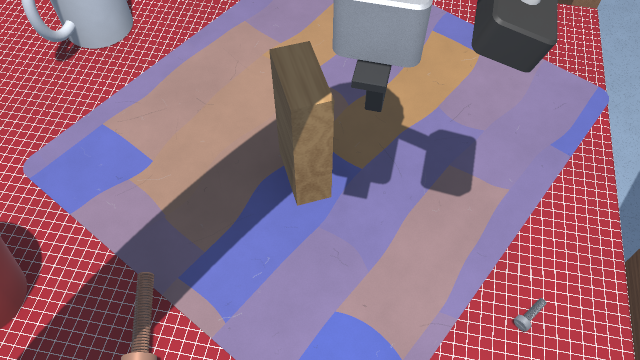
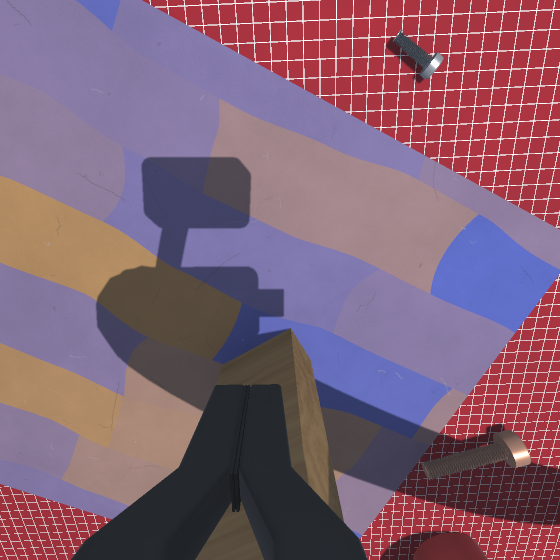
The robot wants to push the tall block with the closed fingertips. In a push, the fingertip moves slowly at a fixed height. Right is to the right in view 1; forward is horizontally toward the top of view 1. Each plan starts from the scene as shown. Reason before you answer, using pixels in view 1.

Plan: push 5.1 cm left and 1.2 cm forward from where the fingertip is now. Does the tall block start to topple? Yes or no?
Center of mass: (302, 129)
Path: (375, 99) to (299, 85)
The push is 10.4 cm up, and the edge of the base is 1.7 cm past the center of mass.
Tipping takes table friction over about 0.2, and most tables have more.
Answer: Yes

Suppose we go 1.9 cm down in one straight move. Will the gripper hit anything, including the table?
Path of the gripper's tip: (375, 99) to (373, 117)
Height above the table: 10.4 cm to 8.5 cm
Nothing is in the way.
Answer: No.
